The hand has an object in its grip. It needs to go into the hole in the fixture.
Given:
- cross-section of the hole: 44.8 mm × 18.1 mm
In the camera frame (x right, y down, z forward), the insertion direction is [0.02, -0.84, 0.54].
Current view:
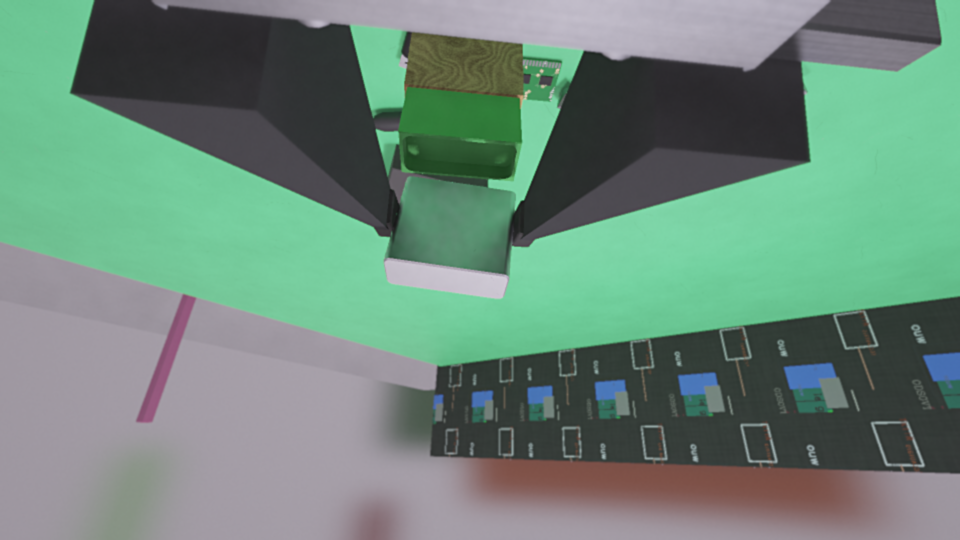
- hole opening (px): (459, 158)
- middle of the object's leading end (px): (460, 197)
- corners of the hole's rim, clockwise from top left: (401, 135), (518, 145), (510, 179), (404, 170)
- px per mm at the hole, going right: 2.5
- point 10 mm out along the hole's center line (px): (458, 176)
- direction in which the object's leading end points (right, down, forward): [0.11, -0.83, 0.54]
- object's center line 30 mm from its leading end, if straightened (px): (456, 258)
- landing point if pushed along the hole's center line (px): (462, 175)
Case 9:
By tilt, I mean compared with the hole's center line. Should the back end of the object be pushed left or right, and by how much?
Right, 4.9°
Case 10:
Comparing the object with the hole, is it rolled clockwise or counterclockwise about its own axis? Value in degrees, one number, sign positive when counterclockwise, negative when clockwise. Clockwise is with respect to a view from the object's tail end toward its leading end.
0.0
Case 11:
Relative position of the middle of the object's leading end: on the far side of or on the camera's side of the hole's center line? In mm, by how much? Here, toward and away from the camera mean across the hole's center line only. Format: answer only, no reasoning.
far side, 8.8 mm
